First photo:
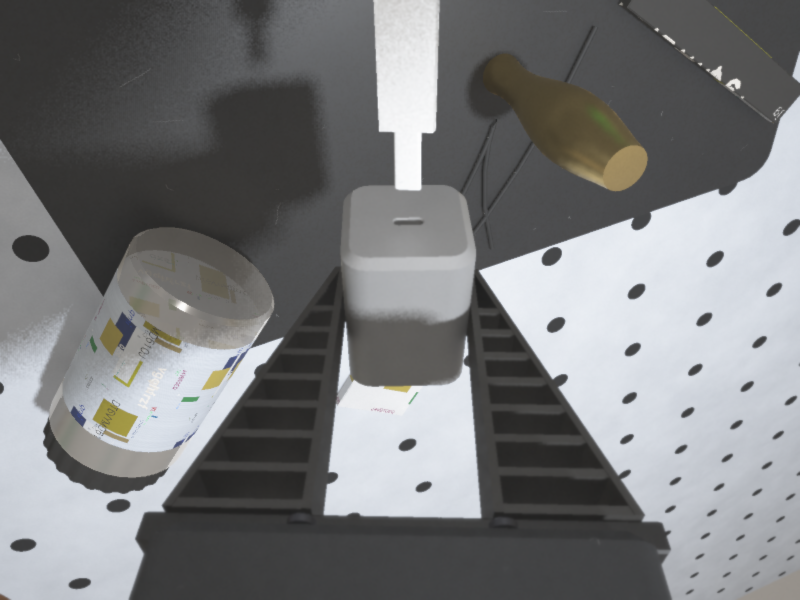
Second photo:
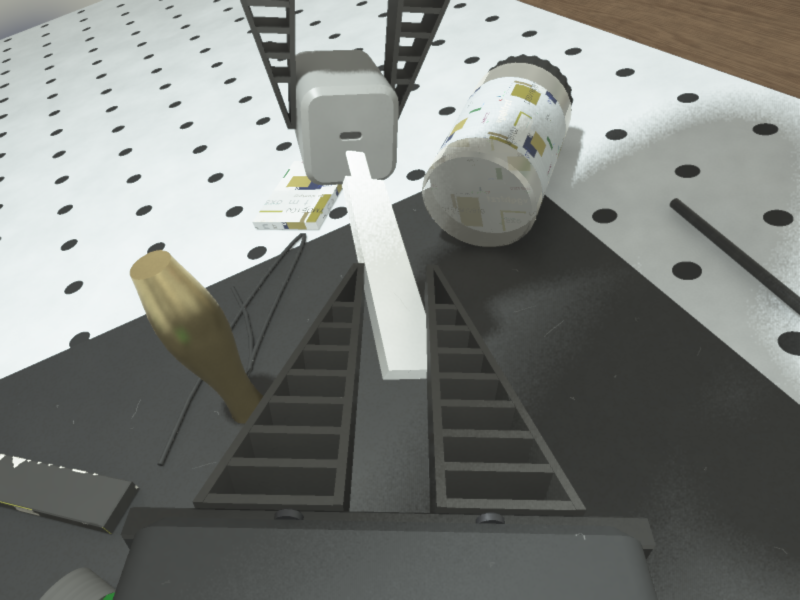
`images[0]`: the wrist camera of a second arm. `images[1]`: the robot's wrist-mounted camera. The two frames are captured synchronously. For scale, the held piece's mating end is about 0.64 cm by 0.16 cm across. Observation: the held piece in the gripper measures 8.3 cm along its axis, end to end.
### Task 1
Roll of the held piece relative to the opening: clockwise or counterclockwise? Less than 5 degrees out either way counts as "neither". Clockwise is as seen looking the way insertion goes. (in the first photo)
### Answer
Clockwise

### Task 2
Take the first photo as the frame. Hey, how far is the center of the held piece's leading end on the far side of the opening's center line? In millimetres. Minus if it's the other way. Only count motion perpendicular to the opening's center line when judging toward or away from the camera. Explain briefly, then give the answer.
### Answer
The first photo: tip at (407, 188), opening at (408, 221)
The second photo: tip at (355, 153), opening at (350, 136)
Let g be the gap along the axis, d the offset away from the first photo's camera, and s the offset to the right in the first photo
s ≈ -0.3 mm
In the first photo it looks 7.8 mm out along the axis: 0.81 g + 0.59 d = 7.8
In the second photo it looks 5.5 mm out along the axis: 0.4 g + 0.83 d - 0.39 s = 5.5
Solving: g = 7.6 mm, d = 2.8 mm
Final answer: 2.8

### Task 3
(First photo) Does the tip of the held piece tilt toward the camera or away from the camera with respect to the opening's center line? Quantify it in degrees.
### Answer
18 degrees toward

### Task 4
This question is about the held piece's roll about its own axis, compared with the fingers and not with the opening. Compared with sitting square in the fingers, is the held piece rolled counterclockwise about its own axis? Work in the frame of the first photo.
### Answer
No
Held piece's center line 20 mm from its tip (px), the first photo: (407, 102)
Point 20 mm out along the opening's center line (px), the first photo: (409, 148)
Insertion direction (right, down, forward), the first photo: [-0.01, 0.72, 0.69]
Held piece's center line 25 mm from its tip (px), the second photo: (369, 208)
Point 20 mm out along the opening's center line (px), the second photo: (361, 160)
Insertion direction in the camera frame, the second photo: [-0.23, -0.59, 0.78]
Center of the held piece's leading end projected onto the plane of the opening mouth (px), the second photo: (351, 144)
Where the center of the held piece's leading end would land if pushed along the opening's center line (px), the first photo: (407, 214)
